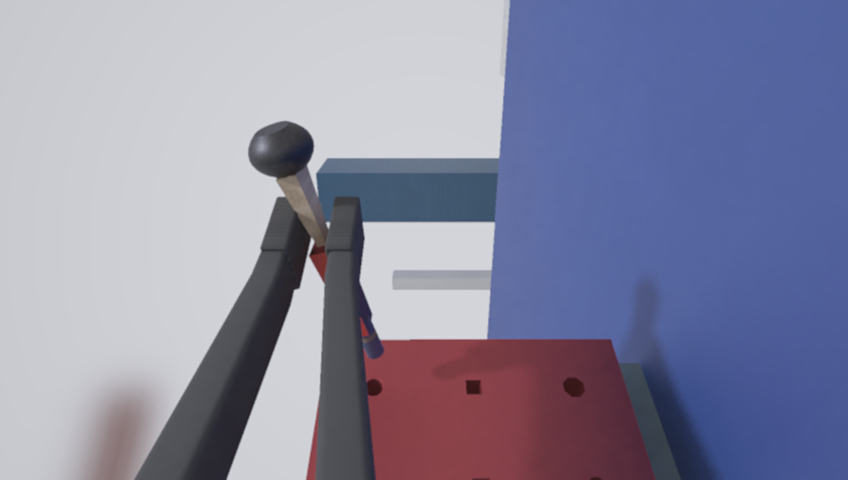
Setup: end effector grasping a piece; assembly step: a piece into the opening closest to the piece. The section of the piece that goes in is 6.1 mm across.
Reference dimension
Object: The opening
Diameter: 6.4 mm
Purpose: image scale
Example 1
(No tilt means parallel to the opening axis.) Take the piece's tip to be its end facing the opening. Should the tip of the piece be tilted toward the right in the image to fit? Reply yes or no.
no
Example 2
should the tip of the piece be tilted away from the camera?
yes
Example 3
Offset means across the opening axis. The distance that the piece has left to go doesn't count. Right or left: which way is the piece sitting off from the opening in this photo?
right
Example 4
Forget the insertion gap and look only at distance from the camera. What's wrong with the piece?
Too far from the camera.
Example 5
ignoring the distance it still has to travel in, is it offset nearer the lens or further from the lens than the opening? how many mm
further from the lens, 3 mm
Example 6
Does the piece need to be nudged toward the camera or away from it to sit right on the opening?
Toward it
